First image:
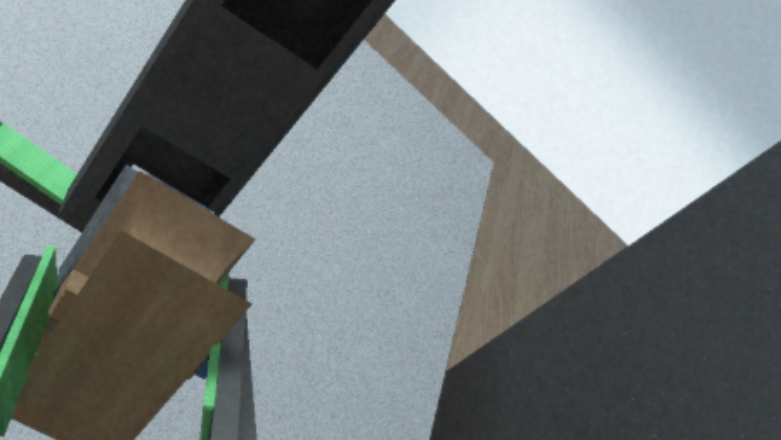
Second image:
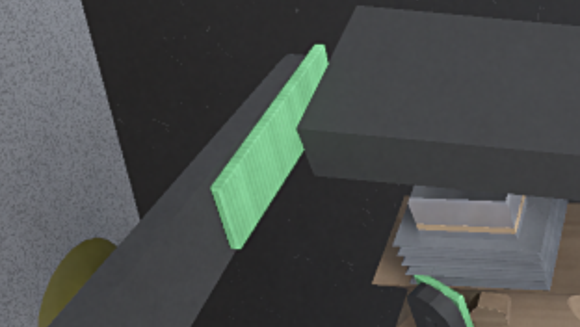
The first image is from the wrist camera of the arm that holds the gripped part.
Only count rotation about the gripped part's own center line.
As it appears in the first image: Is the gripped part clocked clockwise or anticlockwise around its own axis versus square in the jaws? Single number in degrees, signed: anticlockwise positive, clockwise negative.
-28
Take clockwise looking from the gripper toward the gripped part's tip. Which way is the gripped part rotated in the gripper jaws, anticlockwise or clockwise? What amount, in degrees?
28° clockwise
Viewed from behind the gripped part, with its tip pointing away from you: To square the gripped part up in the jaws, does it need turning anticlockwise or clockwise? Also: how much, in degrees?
28° anticlockwise
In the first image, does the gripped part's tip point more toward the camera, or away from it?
Away
